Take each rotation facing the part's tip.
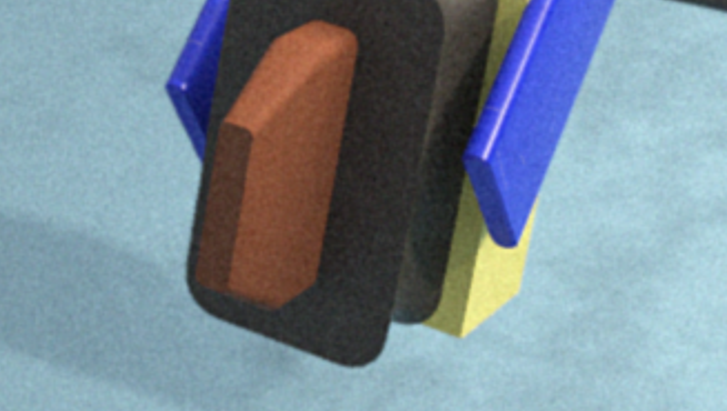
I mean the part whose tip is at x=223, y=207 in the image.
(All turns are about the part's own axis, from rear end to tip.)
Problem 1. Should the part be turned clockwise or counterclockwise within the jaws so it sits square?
counterclockwise
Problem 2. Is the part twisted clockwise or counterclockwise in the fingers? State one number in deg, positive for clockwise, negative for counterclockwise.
5.0
